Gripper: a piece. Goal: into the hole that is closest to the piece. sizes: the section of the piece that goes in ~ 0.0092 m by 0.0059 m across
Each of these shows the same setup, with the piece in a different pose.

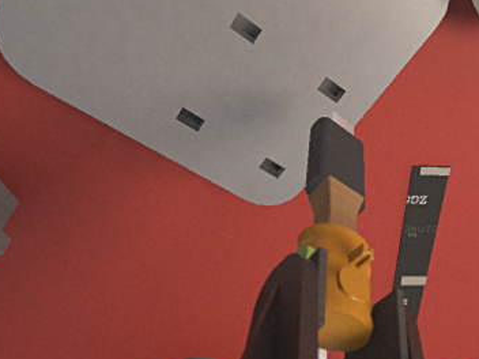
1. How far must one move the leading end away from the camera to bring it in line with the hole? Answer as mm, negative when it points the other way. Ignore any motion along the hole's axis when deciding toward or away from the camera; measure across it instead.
+1.0

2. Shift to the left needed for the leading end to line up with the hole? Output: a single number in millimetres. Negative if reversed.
+1.1

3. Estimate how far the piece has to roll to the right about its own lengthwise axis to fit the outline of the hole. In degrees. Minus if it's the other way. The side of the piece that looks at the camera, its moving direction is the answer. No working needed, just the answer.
-2

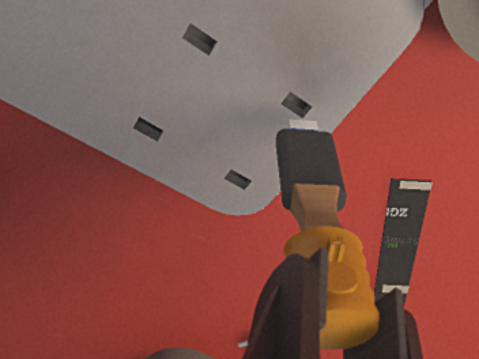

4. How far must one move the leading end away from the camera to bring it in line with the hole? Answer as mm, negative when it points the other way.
-1.0

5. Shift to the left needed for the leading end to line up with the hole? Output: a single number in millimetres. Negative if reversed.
+2.7

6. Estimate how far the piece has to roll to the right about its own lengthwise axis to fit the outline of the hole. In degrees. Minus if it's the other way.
+28

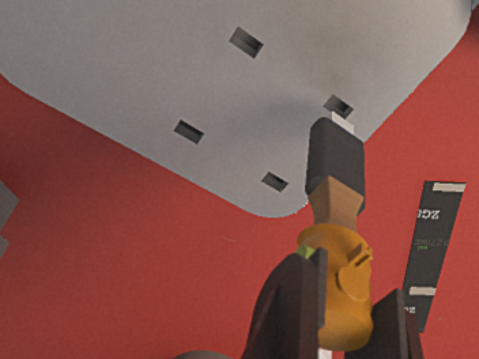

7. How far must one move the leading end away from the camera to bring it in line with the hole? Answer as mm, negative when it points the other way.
0.0

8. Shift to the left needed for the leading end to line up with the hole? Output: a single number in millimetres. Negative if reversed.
0.0

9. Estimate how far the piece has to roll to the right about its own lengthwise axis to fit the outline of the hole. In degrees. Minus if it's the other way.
0
